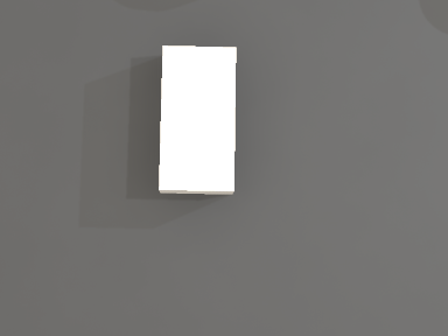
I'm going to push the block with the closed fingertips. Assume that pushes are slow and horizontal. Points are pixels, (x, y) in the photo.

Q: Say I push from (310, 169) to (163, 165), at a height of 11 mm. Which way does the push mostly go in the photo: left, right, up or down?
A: left

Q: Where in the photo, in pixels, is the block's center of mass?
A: (197, 120)

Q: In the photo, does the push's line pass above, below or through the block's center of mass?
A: Below it

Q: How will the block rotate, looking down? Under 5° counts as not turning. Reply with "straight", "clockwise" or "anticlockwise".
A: clockwise
